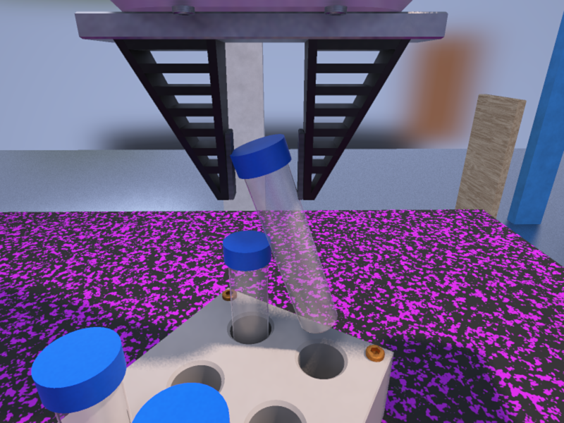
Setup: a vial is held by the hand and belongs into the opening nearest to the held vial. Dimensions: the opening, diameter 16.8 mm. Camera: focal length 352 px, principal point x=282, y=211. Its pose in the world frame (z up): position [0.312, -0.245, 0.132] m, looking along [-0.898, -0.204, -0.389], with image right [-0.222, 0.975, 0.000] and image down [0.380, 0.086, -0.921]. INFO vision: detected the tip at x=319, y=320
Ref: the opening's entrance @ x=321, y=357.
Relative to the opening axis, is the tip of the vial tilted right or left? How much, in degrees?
right, 18 degrees

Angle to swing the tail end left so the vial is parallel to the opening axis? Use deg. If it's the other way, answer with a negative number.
-18

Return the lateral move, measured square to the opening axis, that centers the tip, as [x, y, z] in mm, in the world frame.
[9.2, 2.2, 0.0]

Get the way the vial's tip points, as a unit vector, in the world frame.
[-0.08, 0.30, -0.95]

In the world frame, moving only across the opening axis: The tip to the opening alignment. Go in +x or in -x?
+x

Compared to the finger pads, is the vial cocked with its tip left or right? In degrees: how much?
right, 18 degrees

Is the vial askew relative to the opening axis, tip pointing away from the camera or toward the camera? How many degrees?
away, 4 degrees

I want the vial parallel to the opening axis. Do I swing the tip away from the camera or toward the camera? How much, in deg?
toward, 4 degrees

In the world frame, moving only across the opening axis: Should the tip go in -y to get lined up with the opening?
no

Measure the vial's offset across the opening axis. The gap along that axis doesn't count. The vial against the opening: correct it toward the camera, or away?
toward the camera

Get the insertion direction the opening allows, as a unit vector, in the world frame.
[0.00, 0.00, -1.00]
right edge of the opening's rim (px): x=344, y=360
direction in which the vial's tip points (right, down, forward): [0.31, 0.87, 0.39]
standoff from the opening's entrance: 9 mm
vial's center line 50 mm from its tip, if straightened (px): x=325, y=195
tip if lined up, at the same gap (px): x=322, y=338
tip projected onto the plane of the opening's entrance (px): x=318, y=338
